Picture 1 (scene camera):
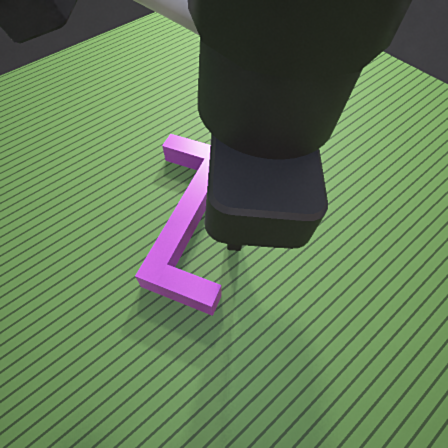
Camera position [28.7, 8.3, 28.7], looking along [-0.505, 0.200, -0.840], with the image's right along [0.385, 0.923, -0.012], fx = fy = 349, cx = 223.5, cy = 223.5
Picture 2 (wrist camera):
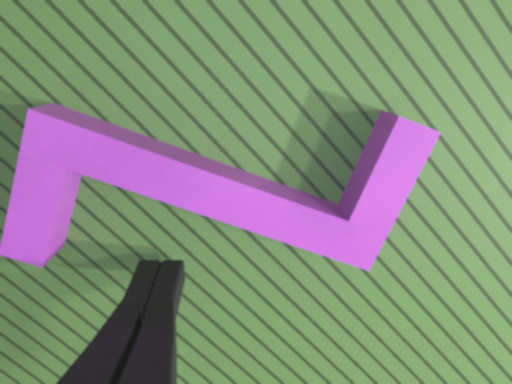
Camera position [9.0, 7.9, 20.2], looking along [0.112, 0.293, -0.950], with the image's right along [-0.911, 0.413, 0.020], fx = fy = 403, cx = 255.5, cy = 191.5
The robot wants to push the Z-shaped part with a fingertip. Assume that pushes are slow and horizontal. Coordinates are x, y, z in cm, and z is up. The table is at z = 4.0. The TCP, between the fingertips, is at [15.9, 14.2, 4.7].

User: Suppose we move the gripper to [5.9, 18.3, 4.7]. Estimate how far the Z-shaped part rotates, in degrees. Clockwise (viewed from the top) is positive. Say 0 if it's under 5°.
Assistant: 0
